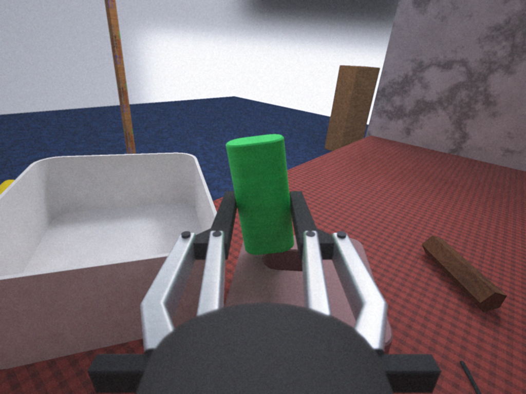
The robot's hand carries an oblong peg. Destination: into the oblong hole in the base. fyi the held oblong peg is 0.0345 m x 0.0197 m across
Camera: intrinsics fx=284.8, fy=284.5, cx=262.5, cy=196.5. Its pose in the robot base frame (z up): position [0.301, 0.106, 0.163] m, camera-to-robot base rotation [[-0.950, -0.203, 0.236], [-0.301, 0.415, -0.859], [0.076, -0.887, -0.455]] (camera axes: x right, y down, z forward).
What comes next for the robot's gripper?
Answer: Swing the oblong peg's tail end 6 deg right and 2 deg to the near side, pivoting on its tip. Roll it 6 deg clockwise, as seen from its tail end. Shift the oblong peg 13.9 mm right and 4.0 mm to the near side. Then slide it straight in.

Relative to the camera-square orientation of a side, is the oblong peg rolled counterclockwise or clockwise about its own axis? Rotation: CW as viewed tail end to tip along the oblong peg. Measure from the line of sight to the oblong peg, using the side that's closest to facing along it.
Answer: clockwise

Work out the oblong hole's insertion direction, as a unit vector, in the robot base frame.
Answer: [-0.09, -0.02, -1.00]

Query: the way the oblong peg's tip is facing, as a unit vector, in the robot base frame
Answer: [-0.21, -0.01, -0.98]

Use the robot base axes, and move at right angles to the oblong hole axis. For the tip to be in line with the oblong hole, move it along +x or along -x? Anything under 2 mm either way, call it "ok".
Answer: -x

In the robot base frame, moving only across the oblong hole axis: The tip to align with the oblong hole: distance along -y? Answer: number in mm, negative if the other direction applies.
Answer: -0.5

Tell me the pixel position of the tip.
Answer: [269, 246]

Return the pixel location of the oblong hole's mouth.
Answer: [289, 259]

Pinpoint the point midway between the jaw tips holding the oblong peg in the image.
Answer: [263, 197]

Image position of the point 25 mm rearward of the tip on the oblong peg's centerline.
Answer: [265, 214]

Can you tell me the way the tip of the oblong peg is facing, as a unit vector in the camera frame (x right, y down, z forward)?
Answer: [0.13, 0.90, 0.41]

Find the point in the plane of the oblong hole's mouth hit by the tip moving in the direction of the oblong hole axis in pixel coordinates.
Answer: [269, 255]

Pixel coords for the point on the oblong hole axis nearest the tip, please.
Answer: [289, 250]
